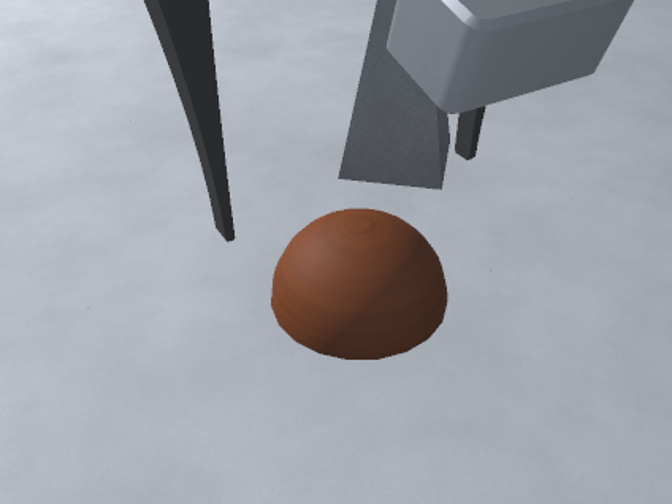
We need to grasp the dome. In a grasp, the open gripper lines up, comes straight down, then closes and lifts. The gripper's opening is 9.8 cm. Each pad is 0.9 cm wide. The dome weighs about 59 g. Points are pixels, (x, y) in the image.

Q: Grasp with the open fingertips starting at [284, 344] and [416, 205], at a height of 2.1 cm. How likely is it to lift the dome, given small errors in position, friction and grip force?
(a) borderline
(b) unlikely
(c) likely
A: a
